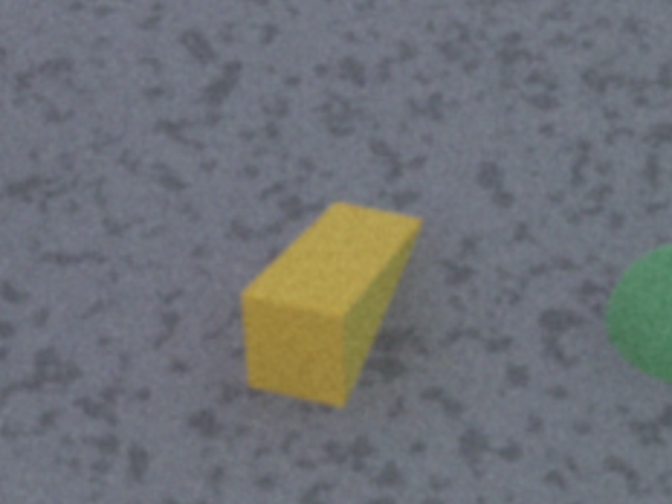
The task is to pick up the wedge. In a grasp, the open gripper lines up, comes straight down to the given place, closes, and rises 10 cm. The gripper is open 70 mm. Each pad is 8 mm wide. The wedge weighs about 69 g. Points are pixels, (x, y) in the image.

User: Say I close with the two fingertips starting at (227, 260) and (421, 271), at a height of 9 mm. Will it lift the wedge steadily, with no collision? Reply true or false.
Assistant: true
